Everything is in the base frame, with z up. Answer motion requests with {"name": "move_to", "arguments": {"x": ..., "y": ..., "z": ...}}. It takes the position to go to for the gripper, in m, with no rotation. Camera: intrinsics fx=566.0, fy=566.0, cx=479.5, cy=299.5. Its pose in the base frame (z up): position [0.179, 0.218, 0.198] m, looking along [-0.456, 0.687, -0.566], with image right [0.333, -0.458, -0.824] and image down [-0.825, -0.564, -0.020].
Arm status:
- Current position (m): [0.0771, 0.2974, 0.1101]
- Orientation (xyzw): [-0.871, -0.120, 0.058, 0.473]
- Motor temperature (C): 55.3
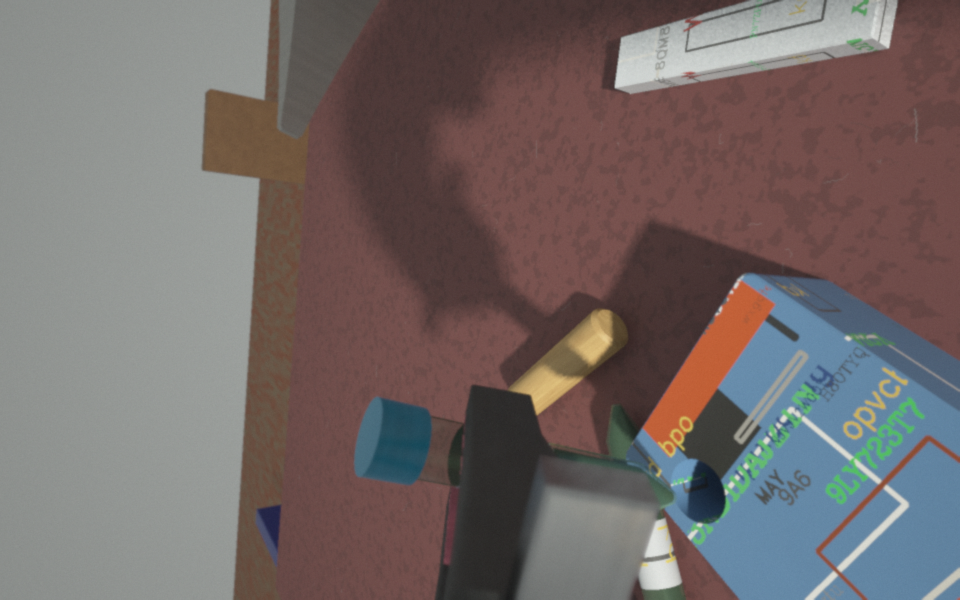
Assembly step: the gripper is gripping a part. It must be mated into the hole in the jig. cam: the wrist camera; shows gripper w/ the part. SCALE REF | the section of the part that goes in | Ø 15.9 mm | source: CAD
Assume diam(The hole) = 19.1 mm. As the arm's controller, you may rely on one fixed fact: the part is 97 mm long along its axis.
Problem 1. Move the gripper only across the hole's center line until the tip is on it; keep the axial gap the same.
{"name": "move_to", "arguments": {"x": 0.0805, "y": 0.2953, "z": 0.1101}}
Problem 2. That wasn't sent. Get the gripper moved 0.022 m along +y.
{"name": "move_to", "arguments": {"x": 0.0771, "y": 0.3194, "z": 0.1101}}
